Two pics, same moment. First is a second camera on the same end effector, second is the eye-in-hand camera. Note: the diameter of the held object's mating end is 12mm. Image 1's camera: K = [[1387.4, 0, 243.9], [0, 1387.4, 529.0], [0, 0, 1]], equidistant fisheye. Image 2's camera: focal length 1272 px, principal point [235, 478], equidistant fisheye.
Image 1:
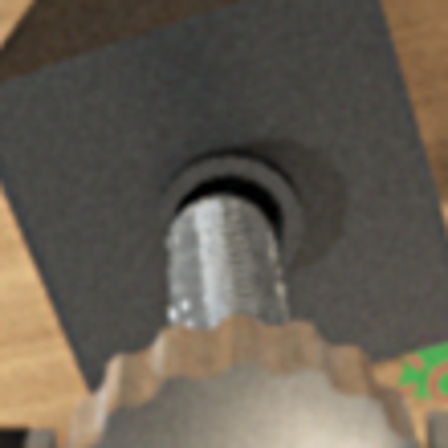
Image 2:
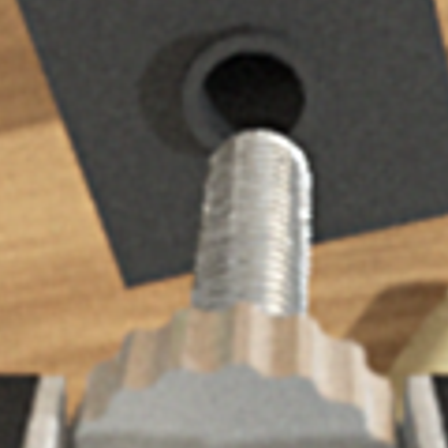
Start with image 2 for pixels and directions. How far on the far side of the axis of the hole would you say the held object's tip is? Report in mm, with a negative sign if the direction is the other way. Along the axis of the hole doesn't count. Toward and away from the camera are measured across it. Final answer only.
3
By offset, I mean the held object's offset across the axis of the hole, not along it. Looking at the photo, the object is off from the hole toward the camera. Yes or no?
No
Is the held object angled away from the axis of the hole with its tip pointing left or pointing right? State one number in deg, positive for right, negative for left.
3
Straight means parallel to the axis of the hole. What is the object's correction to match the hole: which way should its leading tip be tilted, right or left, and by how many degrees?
Left, 3 degrees
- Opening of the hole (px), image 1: [229, 226]
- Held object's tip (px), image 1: [221, 244]
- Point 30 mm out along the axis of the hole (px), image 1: [225, 332]
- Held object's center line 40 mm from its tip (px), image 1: [235, 418]
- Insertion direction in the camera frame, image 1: [0.00, -0.55, 0.84]
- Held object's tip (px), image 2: [257, 174]
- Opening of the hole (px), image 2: [252, 99]
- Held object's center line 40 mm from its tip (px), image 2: [243, 374]
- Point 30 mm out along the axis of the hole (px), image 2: [255, 214]
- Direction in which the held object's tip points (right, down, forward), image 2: [0.05, -0.65, 0.76]
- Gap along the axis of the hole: 14 mm
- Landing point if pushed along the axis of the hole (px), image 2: [256, 123]
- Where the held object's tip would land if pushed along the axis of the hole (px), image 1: [223, 201]
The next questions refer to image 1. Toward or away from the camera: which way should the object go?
Away from the camera
